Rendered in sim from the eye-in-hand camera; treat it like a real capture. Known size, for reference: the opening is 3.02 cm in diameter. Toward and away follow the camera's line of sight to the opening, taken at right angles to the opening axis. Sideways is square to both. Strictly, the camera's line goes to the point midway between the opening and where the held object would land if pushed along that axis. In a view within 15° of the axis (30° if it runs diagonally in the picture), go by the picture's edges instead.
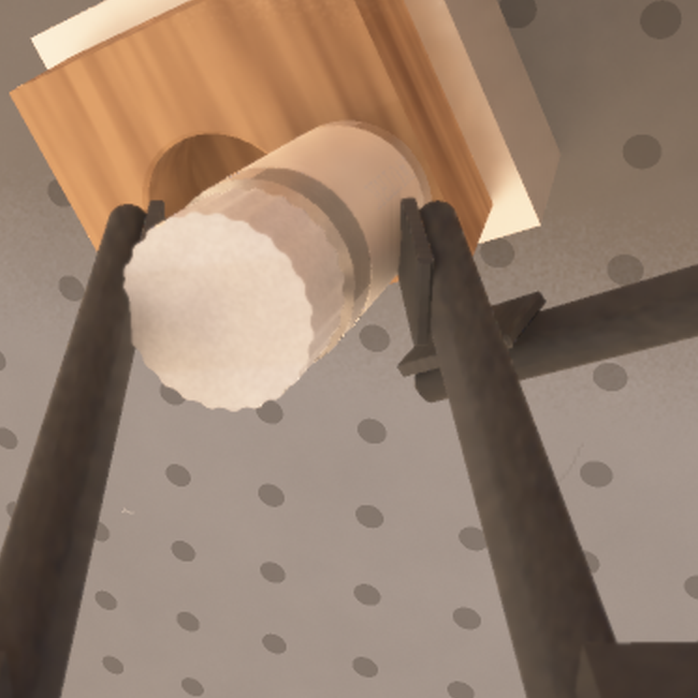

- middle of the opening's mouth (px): [221, 212]
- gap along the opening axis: 5.0 mm
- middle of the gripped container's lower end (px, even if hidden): [355, 197]
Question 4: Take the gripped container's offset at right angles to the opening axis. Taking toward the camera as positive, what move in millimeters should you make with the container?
-22.6 mm
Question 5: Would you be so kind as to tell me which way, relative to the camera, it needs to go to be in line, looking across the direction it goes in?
Away from the camera
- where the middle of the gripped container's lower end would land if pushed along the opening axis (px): [363, 186]
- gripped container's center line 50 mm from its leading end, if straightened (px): [254, 349]
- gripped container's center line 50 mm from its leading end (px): [236, 295]
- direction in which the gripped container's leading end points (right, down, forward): [0.37, -0.27, 0.89]
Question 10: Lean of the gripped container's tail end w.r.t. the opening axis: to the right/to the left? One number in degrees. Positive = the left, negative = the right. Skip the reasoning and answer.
7
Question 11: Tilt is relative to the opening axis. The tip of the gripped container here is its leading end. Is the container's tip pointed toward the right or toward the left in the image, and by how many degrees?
Toward the right, 7°
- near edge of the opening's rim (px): [264, 155]
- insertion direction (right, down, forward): [0.32, -0.41, 0.85]
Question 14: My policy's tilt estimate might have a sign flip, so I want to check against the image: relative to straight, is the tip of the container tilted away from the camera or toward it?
The tip is tilted away from the camera.
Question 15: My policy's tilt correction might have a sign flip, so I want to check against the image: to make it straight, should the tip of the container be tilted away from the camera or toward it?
The tip should be tilted toward the camera.
